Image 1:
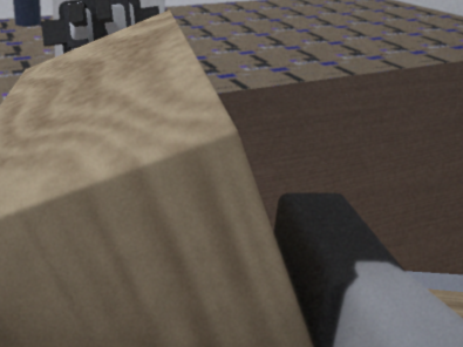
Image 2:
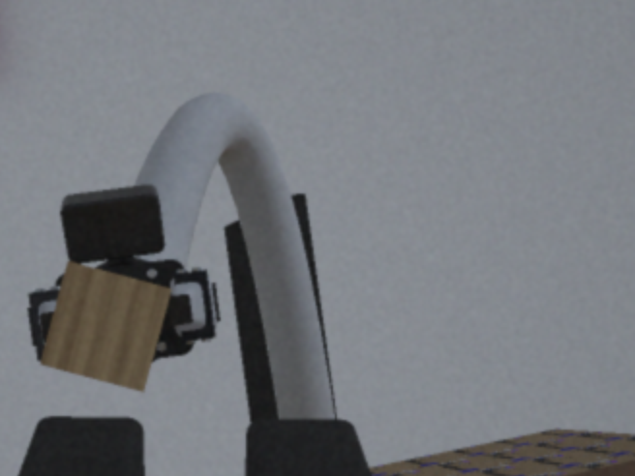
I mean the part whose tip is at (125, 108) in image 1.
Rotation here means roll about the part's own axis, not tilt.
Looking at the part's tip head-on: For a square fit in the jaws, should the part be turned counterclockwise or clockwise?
Counterclockwise
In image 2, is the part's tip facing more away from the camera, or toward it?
Toward
